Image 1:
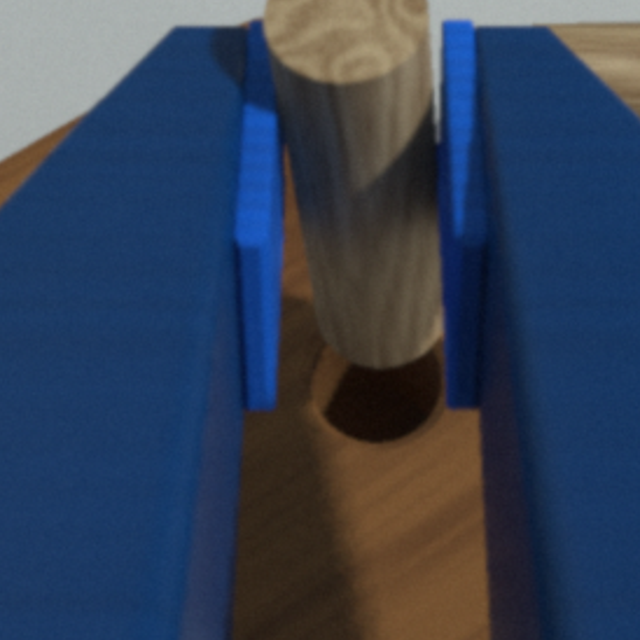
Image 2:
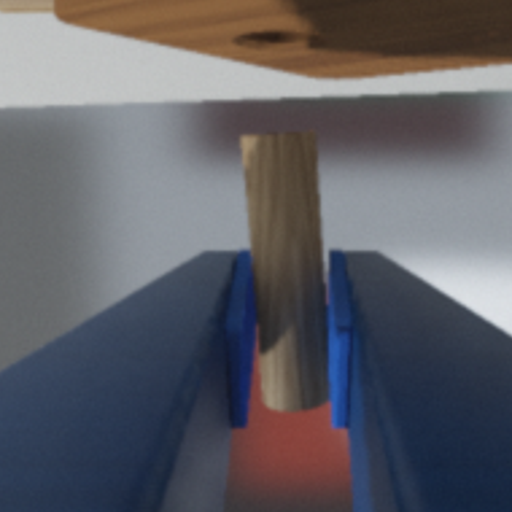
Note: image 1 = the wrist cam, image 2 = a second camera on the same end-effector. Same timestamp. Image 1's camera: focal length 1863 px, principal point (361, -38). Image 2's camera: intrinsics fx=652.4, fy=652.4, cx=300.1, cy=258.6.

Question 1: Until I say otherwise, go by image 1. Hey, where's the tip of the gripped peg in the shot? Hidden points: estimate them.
(381, 307)
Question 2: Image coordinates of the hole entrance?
(376, 375)
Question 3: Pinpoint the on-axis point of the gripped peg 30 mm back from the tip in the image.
(354, 82)
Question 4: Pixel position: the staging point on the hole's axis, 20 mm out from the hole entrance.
(378, 271)
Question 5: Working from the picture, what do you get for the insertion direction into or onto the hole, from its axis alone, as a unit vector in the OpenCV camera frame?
[0.00, 0.56, 0.83]
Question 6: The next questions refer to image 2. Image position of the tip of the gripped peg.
(278, 133)
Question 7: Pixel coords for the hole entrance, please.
(280, 41)
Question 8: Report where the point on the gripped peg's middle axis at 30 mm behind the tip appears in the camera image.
(294, 348)
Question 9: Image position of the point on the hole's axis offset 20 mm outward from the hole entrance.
(281, 197)
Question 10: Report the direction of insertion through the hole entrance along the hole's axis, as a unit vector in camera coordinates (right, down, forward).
[0.00, -0.99, -0.13]
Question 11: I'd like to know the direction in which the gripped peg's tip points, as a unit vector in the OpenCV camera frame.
[-0.07, -0.98, -0.20]
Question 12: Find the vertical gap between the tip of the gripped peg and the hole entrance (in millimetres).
11.6 mm
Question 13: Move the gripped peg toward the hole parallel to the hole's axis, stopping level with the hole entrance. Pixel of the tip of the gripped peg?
(278, 43)
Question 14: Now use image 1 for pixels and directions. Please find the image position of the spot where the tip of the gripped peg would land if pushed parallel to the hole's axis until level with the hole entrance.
(380, 364)
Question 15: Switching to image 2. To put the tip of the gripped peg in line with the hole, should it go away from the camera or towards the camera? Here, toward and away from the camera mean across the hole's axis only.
towards
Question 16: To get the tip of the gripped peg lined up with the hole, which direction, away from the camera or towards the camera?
towards
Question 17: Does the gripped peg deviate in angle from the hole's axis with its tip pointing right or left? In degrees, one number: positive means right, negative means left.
-4
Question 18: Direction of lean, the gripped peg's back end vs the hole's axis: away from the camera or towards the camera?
away
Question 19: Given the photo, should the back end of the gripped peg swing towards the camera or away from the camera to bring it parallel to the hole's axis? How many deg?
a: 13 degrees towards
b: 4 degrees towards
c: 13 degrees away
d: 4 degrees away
b
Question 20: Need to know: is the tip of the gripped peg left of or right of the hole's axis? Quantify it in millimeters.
left, 0.3 mm
